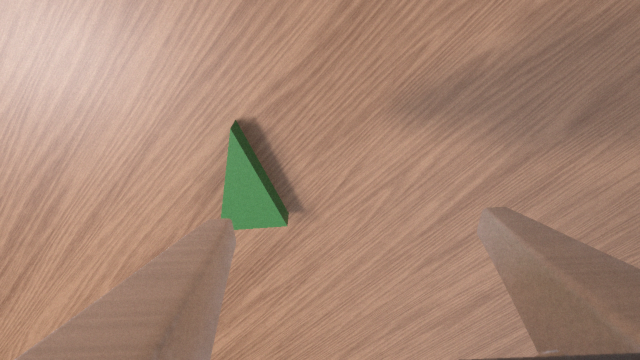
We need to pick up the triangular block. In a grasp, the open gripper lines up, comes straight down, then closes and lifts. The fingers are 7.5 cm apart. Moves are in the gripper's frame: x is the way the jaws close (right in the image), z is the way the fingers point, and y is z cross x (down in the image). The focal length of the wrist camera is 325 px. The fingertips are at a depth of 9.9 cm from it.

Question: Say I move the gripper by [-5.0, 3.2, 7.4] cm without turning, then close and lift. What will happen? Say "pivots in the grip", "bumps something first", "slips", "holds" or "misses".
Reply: holds

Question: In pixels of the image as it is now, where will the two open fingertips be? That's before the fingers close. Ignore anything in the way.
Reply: [182, 193] and [318, 187]

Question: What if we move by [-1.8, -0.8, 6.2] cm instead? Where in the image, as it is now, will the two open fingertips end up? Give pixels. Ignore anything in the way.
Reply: [219, 130] and [383, 123]

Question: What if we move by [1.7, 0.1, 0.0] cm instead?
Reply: [290, 230] and [535, 220]
